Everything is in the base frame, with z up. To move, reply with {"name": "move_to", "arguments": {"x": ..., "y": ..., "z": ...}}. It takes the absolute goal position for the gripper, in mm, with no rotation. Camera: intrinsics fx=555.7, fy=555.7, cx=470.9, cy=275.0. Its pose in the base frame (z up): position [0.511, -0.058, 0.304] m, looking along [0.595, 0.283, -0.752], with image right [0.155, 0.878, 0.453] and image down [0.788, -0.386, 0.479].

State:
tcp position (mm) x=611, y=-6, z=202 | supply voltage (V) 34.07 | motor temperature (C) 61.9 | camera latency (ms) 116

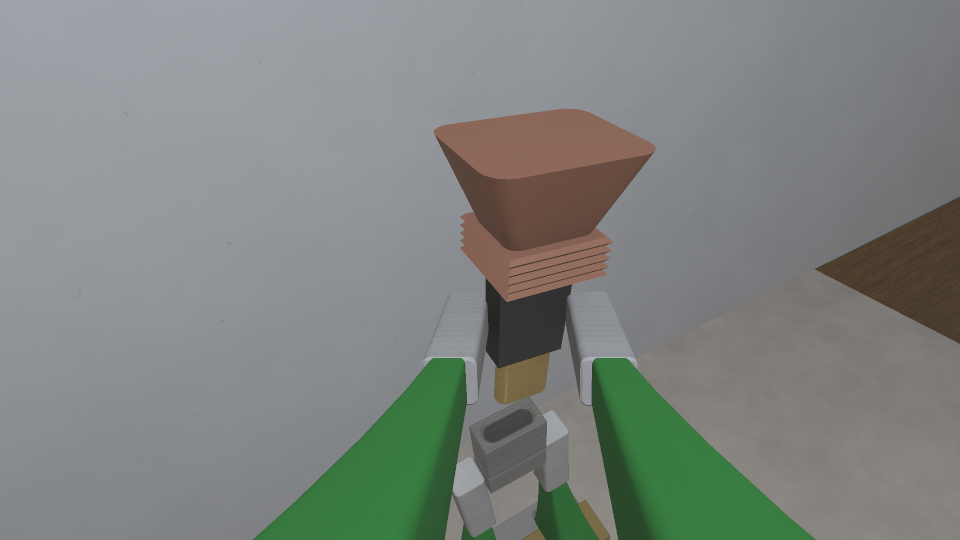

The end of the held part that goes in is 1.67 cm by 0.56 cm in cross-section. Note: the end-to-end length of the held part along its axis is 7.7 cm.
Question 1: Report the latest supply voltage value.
34.07 V
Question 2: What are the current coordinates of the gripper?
x=611, y=-6, z=202
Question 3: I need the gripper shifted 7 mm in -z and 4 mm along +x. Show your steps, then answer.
Now at x=611, y=-6, z=202
Move by x=4, y=0, z=-7
x: 611 + 4 = 615
y: -6 + 0 = -6
z: 202 - 7 = 195
Answer: {"name": "move_to", "arguments": {"x": 615, "y": -6, "z": 195}}
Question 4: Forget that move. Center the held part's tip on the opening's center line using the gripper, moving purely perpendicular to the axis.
{"name": "move_to", "arguments": {"x": 611, "y": -10, "z": 201}}
